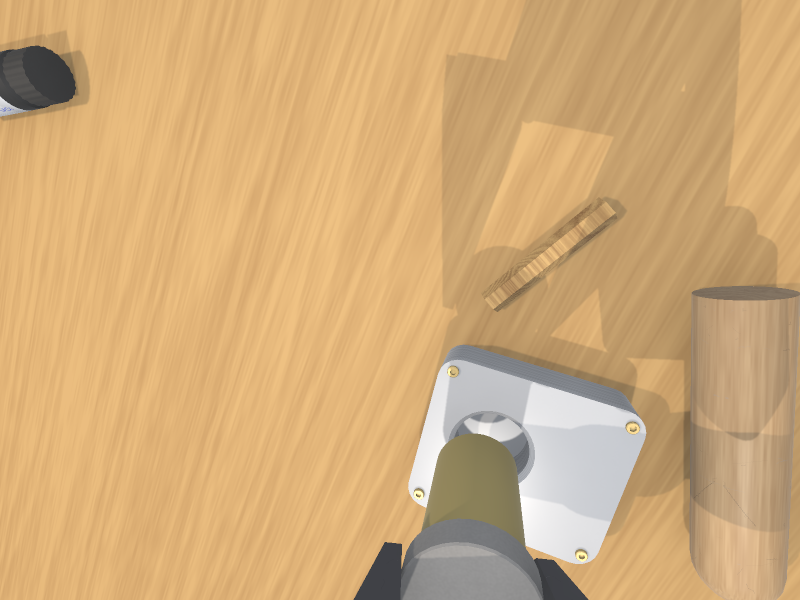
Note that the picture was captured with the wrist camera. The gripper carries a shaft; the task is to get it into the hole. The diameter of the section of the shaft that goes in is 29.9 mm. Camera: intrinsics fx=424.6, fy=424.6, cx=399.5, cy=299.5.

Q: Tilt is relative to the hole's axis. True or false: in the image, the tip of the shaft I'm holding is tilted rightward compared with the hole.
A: False
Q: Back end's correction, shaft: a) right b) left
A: b
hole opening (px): [490, 451]
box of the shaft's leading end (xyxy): [436, 433, 517, 506]
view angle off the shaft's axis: 31 degrees
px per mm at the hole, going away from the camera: 2.3
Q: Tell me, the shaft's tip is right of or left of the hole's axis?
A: left
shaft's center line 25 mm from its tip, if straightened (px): [470, 514]
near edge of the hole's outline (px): [494, 416]
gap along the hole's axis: 13 mm
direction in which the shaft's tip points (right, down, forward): [0.20, -0.17, 0.96]
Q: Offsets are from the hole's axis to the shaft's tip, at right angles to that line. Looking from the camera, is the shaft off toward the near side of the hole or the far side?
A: Far side
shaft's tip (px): [476, 470]
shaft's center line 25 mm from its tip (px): [473, 514]
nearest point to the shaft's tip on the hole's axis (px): [488, 468]
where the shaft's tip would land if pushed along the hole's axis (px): [478, 452]
